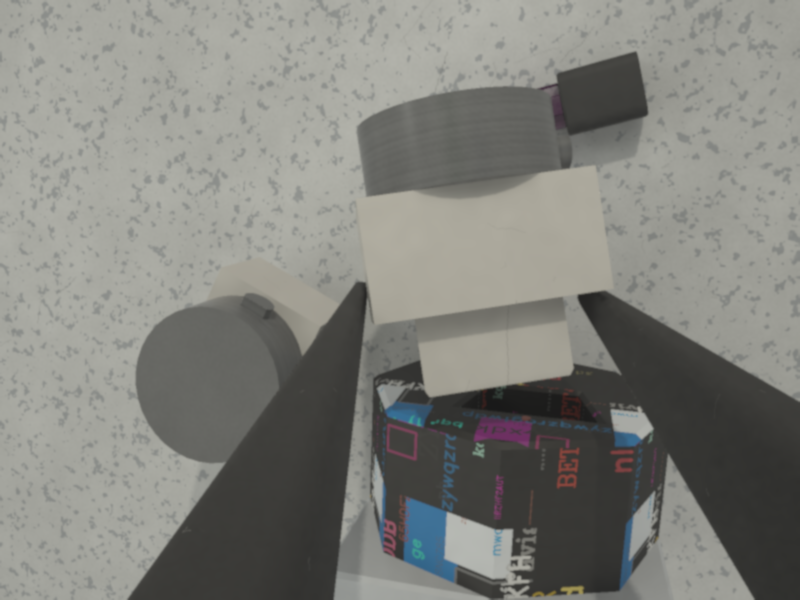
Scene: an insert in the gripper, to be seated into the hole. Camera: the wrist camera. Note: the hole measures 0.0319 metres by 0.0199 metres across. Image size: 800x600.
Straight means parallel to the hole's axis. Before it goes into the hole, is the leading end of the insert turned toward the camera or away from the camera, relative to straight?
toward
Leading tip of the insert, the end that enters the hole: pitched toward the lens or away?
Toward the lens
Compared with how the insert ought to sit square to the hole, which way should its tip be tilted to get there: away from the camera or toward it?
Away from the camera
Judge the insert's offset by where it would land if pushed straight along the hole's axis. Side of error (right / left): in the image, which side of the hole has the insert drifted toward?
Left
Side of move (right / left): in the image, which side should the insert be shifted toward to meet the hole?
Right
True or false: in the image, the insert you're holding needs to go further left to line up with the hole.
False
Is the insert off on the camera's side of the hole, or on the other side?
the camera's side
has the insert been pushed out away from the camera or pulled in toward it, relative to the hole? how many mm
pulled in toward the camera, 19.0 mm
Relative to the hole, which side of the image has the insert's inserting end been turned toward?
Right
